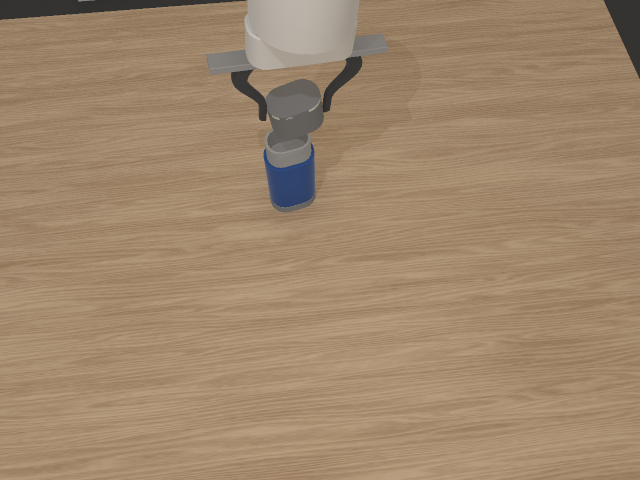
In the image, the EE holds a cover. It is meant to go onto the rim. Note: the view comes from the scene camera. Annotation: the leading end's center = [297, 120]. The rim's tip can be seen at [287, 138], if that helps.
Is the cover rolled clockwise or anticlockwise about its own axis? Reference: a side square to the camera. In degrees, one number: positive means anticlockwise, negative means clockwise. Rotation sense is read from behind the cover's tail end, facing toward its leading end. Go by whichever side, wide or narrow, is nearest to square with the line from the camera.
10
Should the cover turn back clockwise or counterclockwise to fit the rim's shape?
clockwise
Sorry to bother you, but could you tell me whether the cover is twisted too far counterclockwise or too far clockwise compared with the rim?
Counterclockwise
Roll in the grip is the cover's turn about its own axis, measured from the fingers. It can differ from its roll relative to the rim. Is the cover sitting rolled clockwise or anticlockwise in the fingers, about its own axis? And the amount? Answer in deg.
anticlockwise, 7 degrees
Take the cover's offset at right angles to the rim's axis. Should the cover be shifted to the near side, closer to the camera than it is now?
Yes
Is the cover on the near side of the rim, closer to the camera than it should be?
No
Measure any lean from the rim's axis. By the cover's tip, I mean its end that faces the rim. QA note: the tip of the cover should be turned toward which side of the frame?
Left
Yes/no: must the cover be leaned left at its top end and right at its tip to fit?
no
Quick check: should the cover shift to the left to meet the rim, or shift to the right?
It should shift to the left.
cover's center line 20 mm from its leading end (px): [294, 106]
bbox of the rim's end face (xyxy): [264, 123, 310, 154]
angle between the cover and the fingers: 11 degrees
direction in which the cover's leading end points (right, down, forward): [0.09, 0.39, 0.91]
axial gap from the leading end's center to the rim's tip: 18.4 mm
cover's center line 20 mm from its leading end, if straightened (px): [296, 105]
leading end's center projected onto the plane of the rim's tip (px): [298, 133]
